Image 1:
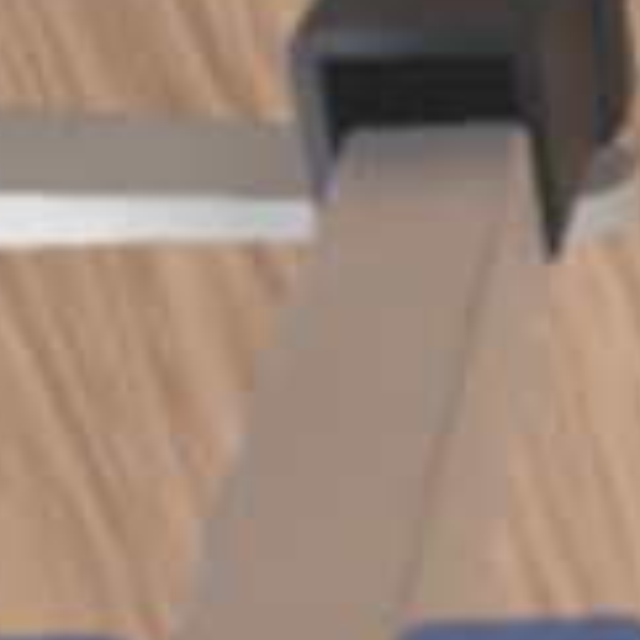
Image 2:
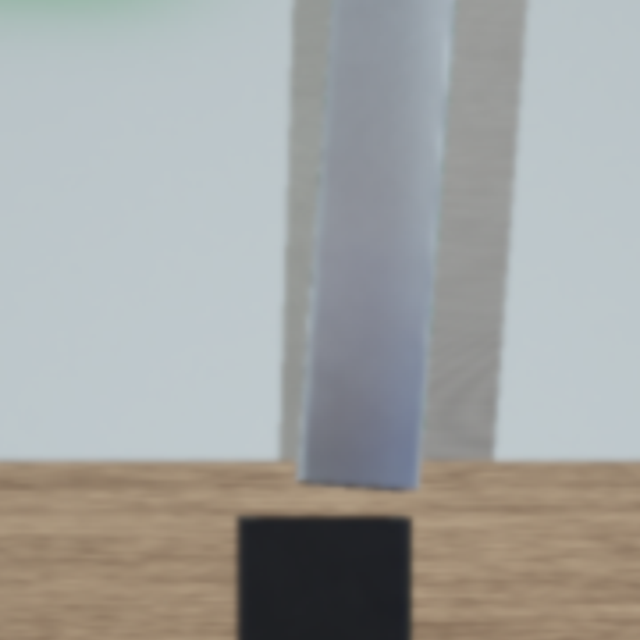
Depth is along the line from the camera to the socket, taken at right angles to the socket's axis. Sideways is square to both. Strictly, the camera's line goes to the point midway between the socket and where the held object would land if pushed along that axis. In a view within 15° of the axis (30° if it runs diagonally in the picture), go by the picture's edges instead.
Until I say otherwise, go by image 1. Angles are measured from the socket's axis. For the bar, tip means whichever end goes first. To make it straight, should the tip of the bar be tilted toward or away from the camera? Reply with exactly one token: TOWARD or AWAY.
AWAY
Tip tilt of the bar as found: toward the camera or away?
As found, the tip is tilted 3° toward the camera.
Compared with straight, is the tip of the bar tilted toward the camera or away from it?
The tip is tilted 3° toward the camera.
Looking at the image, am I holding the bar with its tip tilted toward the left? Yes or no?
Yes
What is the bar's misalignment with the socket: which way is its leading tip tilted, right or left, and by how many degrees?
Left, 3 degrees
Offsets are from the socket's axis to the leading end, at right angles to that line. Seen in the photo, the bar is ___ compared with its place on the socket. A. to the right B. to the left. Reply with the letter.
A
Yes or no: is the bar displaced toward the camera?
No
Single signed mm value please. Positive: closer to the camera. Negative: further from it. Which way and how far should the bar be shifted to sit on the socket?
1.7
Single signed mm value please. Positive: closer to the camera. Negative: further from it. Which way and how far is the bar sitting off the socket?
-1.7
